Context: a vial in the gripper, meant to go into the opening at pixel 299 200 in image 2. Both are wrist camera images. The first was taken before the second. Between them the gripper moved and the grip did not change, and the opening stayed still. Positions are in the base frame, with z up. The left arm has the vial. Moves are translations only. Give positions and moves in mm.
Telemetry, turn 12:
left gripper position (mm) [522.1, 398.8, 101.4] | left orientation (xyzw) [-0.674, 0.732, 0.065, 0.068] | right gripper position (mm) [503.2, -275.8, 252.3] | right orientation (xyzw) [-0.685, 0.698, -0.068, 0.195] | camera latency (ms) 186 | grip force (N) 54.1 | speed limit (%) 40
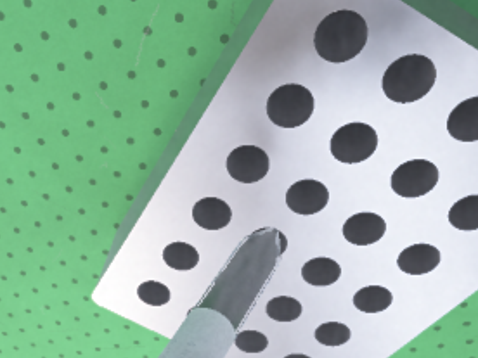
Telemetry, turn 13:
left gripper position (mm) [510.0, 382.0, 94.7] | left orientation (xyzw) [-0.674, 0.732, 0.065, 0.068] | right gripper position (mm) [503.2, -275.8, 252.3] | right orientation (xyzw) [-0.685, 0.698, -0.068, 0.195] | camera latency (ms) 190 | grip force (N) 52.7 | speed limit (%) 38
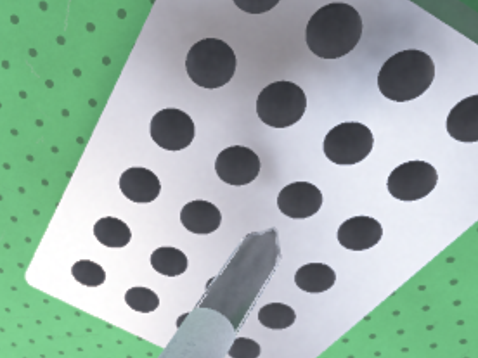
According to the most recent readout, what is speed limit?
38%
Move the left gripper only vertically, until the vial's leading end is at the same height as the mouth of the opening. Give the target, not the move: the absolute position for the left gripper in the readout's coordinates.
[510.0, 382.0, 83.5]
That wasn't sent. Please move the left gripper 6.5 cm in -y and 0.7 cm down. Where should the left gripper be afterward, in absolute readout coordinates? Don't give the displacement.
[510.0, 317.0, 87.7]
